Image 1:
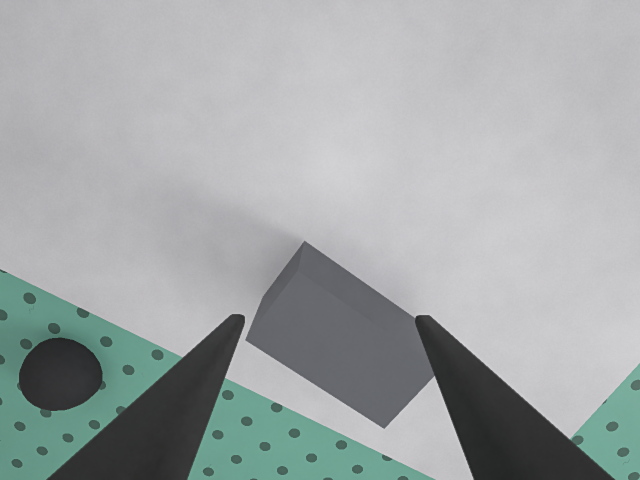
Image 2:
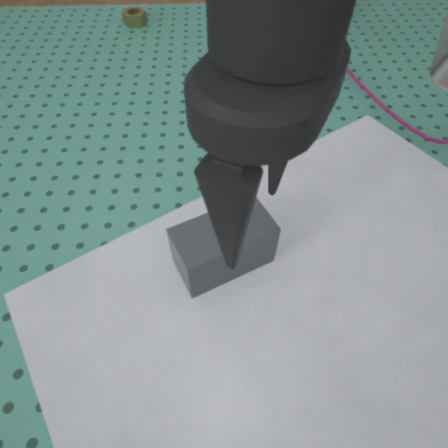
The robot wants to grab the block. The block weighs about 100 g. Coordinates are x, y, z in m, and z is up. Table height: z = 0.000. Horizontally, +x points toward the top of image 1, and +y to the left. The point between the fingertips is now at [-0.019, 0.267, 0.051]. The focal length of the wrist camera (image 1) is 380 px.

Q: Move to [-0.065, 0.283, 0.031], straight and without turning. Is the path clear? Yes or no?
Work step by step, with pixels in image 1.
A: Path of the gripper's tip: [329, 319] to [294, 389]
Height above the table: 0.051 m to 0.031 m
After 0.022 m, a finger hits the block at [393, 357].
Answer: No

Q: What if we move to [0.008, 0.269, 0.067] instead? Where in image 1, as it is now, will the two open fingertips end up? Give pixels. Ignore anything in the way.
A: [225, 268] and [426, 268]

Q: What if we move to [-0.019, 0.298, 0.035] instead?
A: [180, 300] and [332, 300]
